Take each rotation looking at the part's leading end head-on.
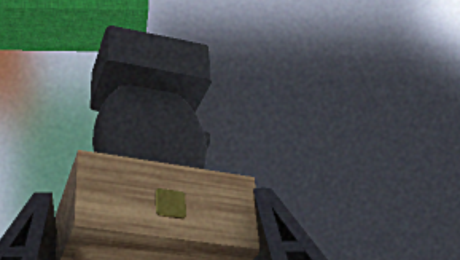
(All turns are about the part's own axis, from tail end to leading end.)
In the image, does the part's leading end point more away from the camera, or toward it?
Away
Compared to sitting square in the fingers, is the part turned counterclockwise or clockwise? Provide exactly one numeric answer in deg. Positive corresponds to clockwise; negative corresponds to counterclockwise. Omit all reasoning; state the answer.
-17.2
